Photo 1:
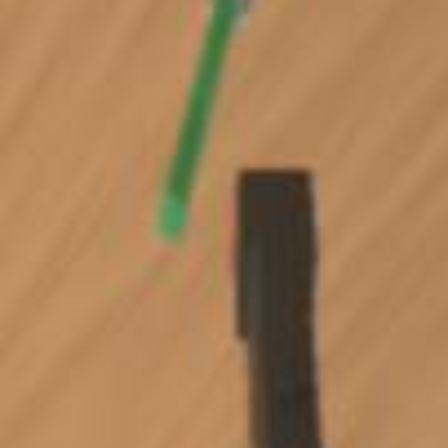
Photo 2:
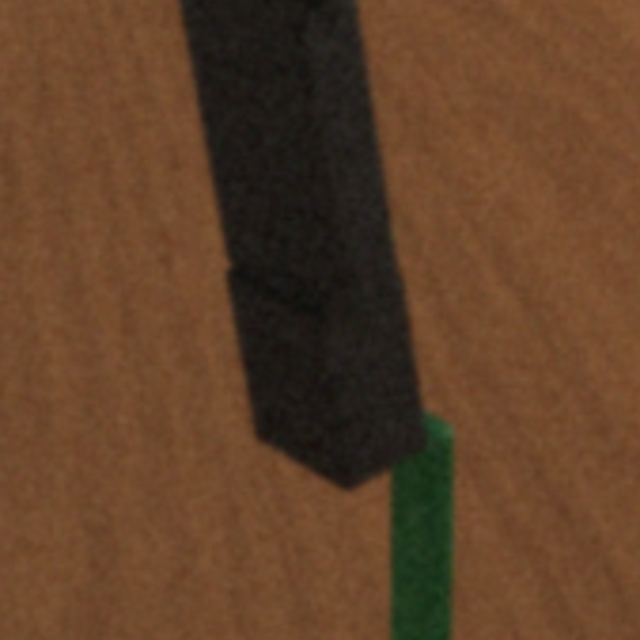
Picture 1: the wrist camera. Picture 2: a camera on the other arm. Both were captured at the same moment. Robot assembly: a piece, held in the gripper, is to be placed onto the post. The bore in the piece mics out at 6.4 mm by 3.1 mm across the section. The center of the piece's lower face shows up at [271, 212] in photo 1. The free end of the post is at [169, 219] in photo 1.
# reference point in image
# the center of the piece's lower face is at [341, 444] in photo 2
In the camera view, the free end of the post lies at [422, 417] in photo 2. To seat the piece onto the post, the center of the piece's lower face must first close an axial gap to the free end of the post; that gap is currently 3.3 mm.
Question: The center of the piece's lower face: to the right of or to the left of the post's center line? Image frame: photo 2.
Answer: left
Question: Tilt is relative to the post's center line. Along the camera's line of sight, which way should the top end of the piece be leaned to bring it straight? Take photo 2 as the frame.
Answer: Away from the camera
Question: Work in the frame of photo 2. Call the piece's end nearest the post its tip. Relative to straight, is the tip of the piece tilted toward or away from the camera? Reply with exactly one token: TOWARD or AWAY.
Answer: AWAY
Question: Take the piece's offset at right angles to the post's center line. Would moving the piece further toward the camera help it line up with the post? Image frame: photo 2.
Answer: No
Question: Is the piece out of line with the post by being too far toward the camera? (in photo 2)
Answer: Yes
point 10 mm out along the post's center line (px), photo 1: [154, 277]
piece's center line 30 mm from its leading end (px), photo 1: [282, 414]
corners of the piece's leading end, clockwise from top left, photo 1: [236, 166], [312, 167], [305, 255], [232, 254]
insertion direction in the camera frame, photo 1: [0.15, -0.74, 0.65]
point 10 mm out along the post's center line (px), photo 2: [422, 292]
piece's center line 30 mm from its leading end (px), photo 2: [273, 48]
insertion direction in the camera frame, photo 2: [0.02, 0.94, 0.35]
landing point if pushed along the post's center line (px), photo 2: [342, 486]
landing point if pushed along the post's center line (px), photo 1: [275, 193]
